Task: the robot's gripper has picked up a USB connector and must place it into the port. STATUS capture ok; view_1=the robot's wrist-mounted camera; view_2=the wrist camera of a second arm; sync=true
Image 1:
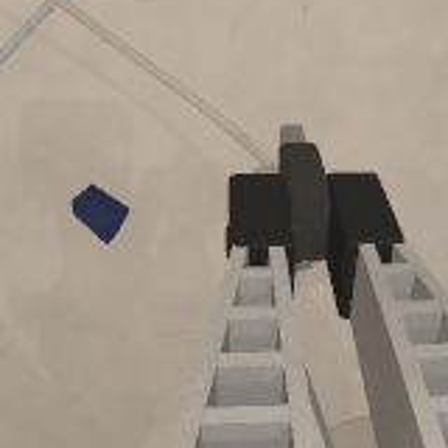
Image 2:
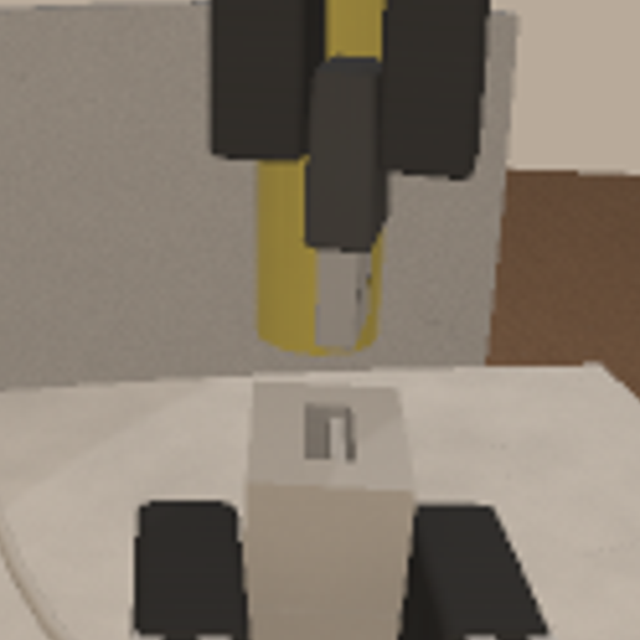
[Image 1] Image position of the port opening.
(299, 250)

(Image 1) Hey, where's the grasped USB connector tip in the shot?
(290, 148)

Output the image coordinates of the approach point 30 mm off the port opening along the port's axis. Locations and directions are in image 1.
(317, 336)

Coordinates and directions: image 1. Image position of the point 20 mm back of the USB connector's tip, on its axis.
(301, 197)

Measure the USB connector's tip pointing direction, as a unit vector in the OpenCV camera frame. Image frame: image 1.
[-0.01, -0.57, 0.82]

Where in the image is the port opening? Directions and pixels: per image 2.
(328, 431)

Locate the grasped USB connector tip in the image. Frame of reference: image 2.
(341, 331)

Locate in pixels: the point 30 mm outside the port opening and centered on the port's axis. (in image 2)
(347, 126)

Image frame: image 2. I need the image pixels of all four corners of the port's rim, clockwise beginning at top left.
(303, 403), (351, 406), (356, 461), (303, 458)

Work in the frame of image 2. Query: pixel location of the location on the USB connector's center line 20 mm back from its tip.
(350, 165)

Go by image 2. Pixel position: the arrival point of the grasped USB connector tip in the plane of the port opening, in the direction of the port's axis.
(341, 332)

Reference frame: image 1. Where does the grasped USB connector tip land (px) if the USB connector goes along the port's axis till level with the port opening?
(290, 148)

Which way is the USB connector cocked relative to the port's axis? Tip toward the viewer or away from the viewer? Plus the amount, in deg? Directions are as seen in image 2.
away, 0.1 degrees

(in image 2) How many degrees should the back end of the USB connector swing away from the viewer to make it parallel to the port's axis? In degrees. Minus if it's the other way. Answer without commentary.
0.1

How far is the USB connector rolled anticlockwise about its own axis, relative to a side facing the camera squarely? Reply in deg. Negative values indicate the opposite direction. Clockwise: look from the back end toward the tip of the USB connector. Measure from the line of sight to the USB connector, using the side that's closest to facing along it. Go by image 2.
-8.2

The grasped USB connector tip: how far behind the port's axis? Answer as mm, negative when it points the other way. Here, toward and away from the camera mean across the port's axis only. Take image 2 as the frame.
27

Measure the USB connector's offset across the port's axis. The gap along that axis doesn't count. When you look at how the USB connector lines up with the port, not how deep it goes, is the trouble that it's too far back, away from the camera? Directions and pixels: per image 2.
Yes
